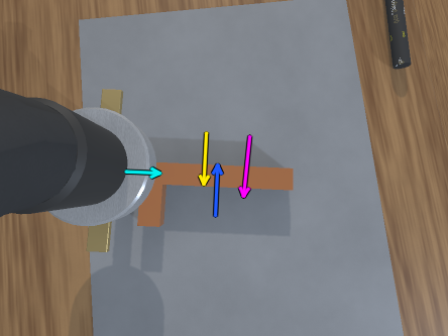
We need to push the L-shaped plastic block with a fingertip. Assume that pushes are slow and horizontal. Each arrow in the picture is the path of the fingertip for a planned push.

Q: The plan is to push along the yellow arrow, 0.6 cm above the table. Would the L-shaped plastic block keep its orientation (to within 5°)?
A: Yes
